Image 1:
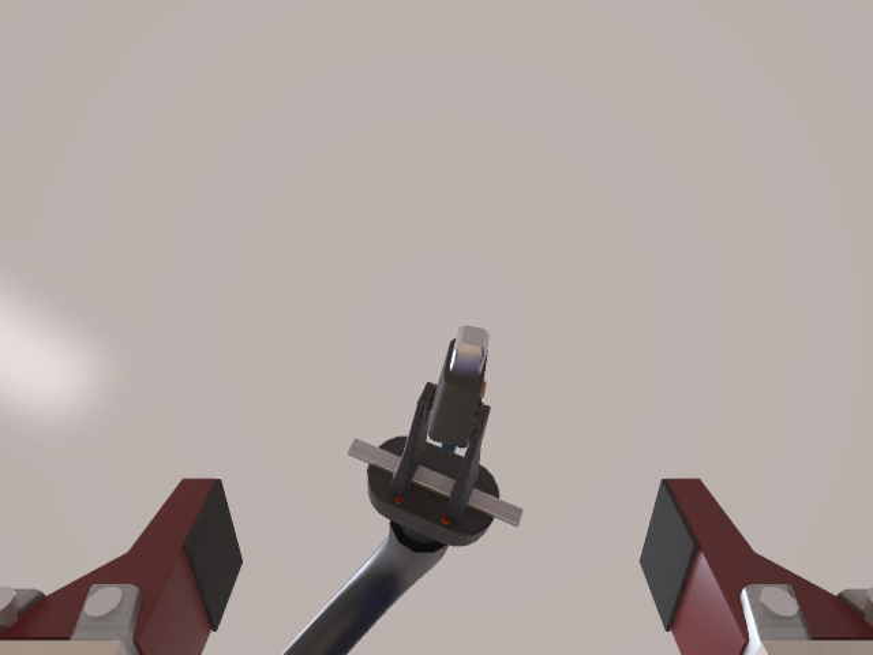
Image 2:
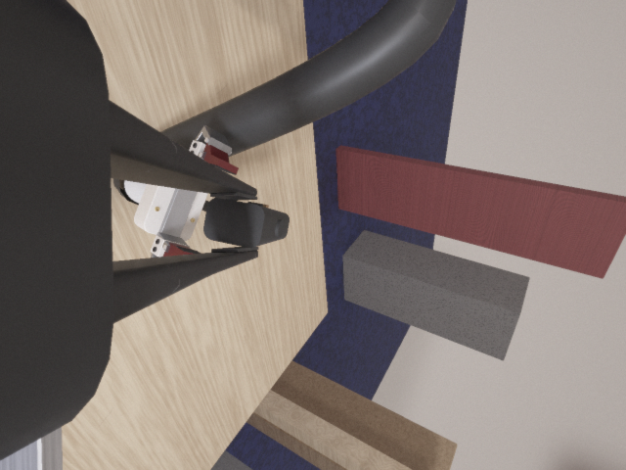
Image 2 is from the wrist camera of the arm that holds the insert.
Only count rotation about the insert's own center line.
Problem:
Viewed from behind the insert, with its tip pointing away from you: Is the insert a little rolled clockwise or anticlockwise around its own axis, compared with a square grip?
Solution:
clockwise
